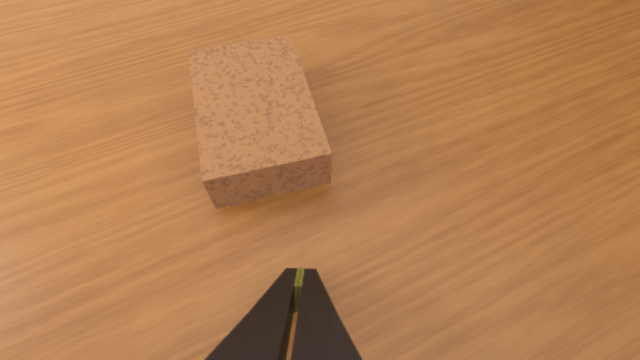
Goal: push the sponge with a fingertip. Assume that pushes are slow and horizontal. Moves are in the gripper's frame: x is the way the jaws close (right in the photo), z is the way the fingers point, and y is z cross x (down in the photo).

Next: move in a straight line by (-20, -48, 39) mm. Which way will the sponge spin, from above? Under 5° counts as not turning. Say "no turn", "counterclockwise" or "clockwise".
no turn

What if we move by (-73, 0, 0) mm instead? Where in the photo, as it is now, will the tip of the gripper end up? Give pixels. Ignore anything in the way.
(145, 277)
